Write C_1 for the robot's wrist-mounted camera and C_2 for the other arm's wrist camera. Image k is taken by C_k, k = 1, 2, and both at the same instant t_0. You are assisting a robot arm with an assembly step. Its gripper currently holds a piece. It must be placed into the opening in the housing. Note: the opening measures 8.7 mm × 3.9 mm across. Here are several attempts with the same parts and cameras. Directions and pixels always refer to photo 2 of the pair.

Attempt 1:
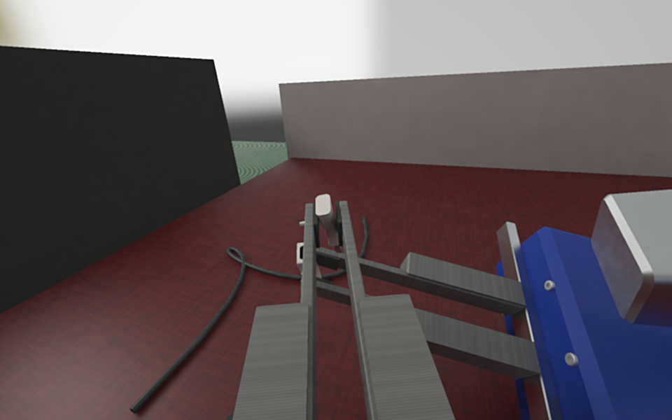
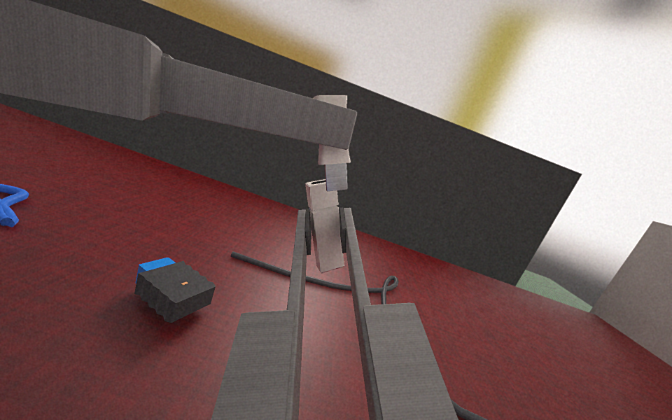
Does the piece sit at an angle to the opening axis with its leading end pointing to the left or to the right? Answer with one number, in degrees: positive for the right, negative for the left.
-2

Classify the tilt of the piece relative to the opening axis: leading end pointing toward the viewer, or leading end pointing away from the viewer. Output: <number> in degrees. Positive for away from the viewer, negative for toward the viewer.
-8

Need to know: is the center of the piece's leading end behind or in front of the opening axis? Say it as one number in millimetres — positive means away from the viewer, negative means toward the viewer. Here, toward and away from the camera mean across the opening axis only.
-16

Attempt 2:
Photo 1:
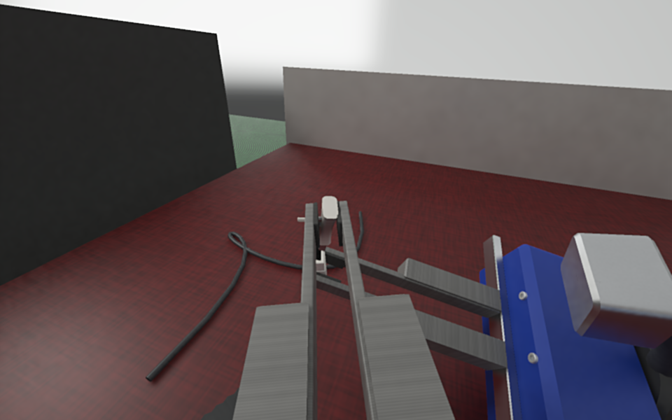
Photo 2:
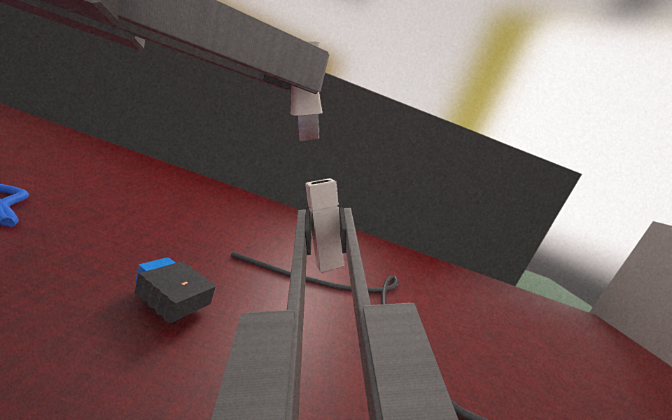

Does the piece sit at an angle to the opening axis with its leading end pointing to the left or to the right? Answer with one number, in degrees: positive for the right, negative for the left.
-4

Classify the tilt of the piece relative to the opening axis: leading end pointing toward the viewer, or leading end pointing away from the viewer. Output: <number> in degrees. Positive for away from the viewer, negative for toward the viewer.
9

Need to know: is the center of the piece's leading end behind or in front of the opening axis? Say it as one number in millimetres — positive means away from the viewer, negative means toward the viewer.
-4

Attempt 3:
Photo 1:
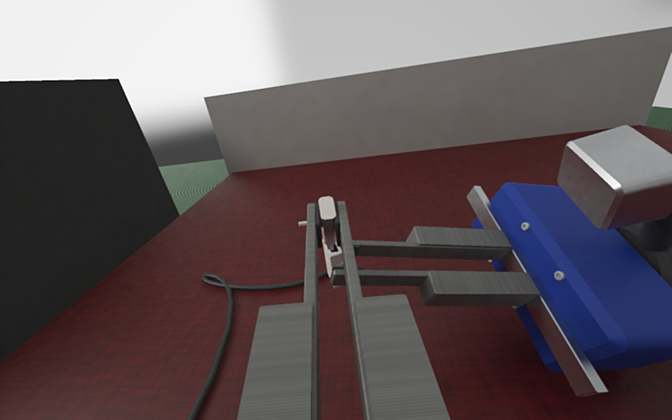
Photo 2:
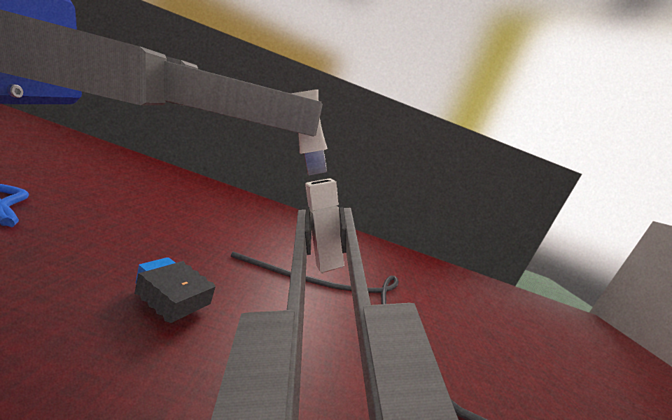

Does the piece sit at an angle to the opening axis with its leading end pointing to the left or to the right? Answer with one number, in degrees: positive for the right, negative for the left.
3

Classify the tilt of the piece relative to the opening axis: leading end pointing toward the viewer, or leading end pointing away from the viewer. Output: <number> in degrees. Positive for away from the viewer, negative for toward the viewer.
1

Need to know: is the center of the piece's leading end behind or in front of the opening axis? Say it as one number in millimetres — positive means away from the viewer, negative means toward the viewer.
1

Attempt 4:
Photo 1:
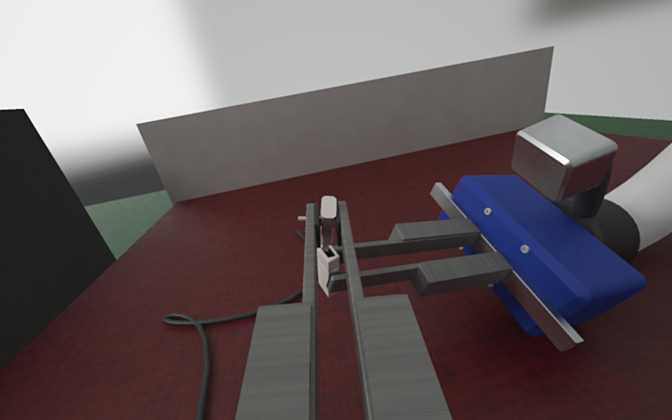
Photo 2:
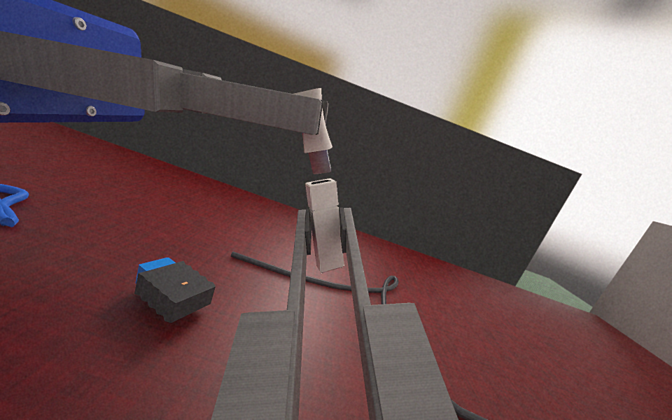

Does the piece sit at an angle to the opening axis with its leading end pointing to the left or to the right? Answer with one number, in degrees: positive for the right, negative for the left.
5

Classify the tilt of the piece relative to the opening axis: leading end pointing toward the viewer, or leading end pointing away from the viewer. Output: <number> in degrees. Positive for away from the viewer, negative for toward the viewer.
2

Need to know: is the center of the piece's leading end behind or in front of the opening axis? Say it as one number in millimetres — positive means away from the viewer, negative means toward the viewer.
1

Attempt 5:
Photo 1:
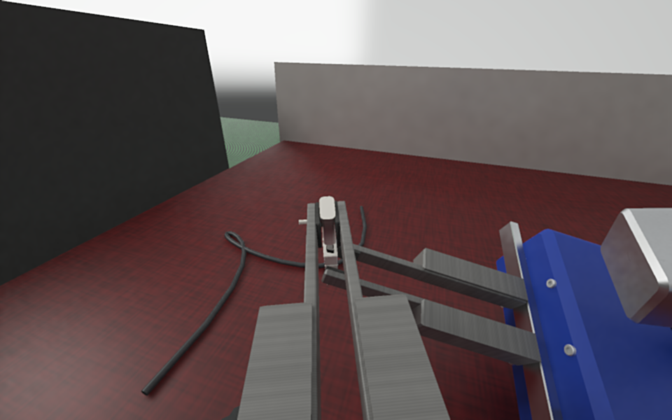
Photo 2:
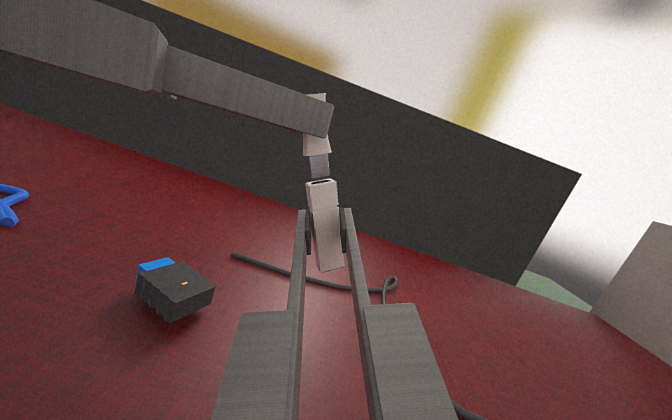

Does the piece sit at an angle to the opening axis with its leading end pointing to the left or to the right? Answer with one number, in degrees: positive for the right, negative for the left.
0

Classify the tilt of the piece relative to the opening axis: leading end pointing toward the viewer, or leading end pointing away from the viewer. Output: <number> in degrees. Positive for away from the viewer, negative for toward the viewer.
0

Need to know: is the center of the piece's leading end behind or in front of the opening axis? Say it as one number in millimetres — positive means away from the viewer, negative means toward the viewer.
0

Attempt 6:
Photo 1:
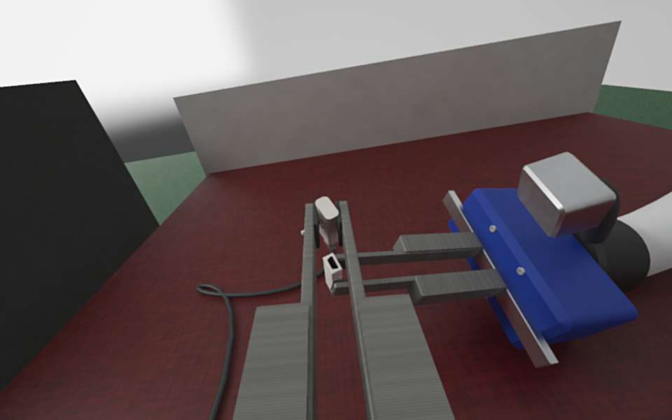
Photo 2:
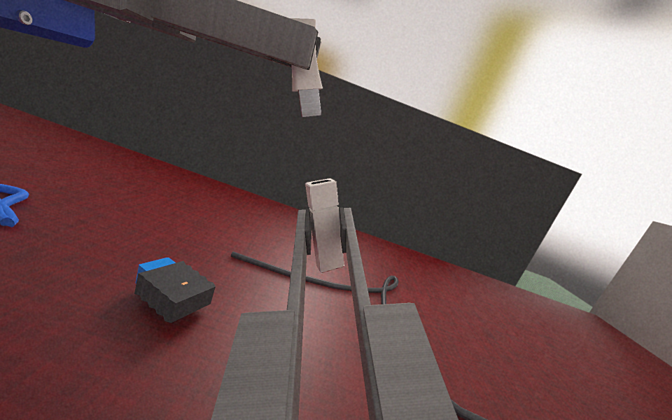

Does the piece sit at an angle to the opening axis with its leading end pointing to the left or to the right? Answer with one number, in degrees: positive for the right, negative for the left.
0

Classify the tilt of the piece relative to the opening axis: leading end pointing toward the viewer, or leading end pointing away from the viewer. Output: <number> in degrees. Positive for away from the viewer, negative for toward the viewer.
0

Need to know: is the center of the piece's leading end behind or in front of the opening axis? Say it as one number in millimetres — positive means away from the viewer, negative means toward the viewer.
1
